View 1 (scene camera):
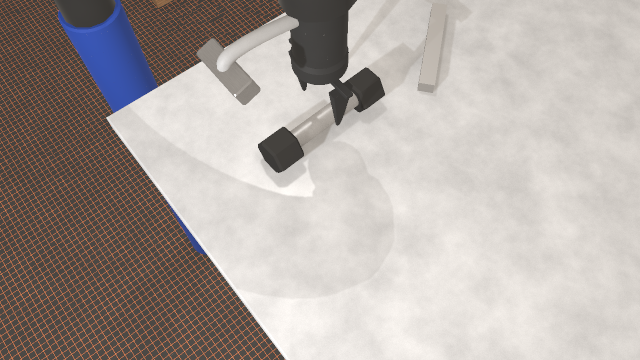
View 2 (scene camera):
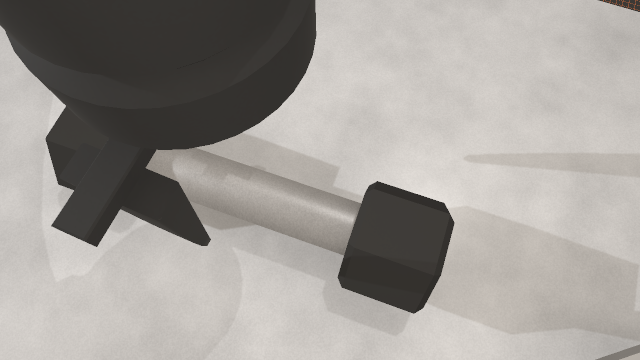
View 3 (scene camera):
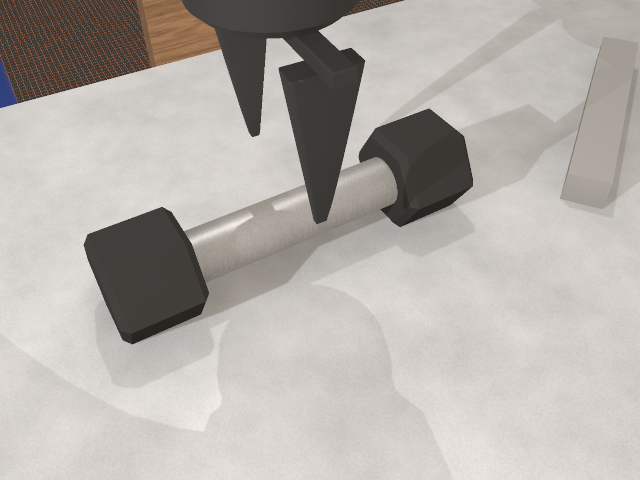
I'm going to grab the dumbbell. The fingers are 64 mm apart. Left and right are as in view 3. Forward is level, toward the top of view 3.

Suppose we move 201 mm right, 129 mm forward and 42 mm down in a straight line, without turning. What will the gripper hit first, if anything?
The steel bar
